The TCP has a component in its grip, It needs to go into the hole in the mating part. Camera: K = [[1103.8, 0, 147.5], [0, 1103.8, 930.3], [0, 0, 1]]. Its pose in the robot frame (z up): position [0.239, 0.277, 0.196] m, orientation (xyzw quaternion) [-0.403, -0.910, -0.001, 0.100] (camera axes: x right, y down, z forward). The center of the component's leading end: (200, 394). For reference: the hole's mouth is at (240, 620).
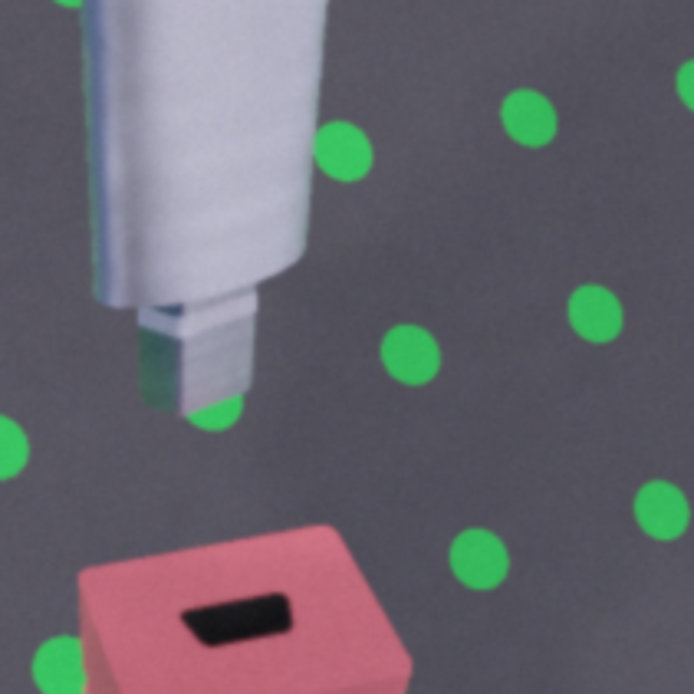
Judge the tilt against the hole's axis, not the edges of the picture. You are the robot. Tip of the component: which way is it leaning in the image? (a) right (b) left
a

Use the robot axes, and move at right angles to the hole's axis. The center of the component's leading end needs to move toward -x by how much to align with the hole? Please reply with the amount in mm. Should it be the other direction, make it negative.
-1

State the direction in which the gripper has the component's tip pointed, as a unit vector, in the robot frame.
[0.31, 0.50, -0.81]

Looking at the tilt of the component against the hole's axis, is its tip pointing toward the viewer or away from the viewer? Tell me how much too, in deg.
toward, 7°

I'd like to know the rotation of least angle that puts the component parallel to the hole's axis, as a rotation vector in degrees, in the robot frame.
[-6, 4, 0]

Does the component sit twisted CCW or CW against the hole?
It sits twisted 21° CCW.

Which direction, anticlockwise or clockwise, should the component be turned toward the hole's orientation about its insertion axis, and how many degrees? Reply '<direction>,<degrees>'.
clockwise,21

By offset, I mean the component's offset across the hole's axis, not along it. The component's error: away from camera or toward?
Away from the camera.

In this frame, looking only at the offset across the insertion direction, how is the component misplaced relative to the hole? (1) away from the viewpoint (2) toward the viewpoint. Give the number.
1
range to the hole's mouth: 5.6 cm
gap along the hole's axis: 9 mm
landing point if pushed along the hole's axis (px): (189, 570)
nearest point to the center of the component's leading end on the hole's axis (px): (260, 446)
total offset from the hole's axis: 4 mm
